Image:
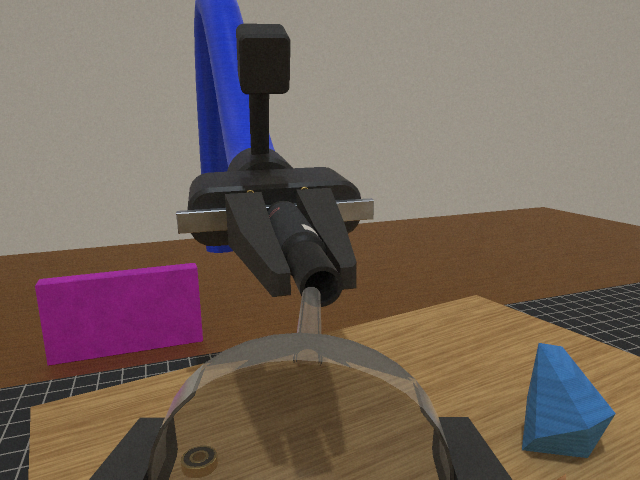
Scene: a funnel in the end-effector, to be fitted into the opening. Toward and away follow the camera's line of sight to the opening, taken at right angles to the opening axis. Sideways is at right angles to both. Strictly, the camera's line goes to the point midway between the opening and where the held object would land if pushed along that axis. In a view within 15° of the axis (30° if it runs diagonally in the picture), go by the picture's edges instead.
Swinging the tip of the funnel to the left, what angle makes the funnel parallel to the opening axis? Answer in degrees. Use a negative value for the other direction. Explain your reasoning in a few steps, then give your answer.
Tip at (311, 295)
50 mm back along its center line: (307, 370)
If it were straight, that would be at (346, 364)
The difference has a component of 37.0 px to the left
At about 3.4 px/mm, that's 37.0 / 3.4 = 10.9 mm
Its tail end leans asin(10.9 / 50) = 13° that way, so its tip points to the right
=> 13
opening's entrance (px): (321, 287)
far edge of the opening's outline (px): (328, 300)
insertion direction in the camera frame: [-0.22, -0.31, 0.92]
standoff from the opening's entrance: 5.0 mm
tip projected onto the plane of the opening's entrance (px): (308, 289)
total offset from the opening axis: 5.4 mm
